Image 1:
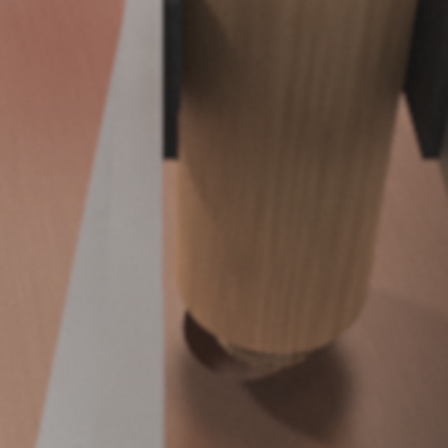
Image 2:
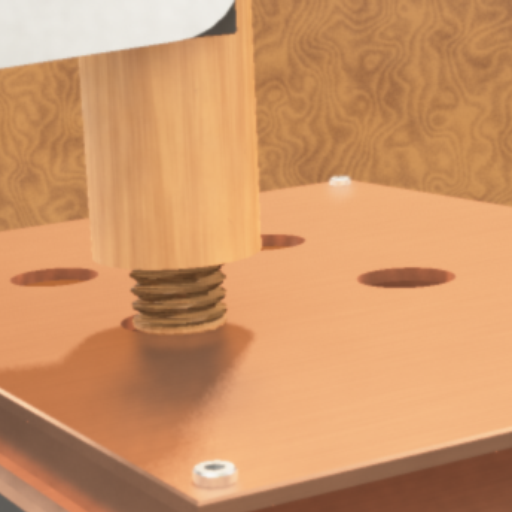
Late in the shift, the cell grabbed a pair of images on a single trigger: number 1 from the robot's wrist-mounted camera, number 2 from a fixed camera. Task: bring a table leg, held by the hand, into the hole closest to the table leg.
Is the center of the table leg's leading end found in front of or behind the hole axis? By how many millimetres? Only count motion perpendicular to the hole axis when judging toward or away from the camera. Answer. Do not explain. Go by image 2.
3 mm in front
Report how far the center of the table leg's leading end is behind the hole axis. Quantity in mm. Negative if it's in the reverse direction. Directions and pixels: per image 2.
-3
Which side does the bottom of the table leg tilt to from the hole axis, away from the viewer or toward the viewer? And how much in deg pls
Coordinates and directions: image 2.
0°
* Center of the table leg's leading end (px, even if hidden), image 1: (266, 324)
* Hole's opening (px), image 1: (241, 326)
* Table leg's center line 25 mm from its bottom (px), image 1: (277, 203)
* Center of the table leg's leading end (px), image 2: (180, 324)
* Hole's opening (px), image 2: (172, 320)
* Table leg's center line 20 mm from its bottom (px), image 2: (173, 203)
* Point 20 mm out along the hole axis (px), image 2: (165, 201)
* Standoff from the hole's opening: 0 mm
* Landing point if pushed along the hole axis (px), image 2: (180, 325)
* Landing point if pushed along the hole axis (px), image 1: (266, 324)
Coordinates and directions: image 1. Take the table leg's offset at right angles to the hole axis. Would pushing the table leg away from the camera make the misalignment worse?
Yes
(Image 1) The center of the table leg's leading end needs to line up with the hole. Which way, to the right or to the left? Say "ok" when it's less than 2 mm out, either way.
Left
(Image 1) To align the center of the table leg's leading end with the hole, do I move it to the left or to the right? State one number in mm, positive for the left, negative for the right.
4
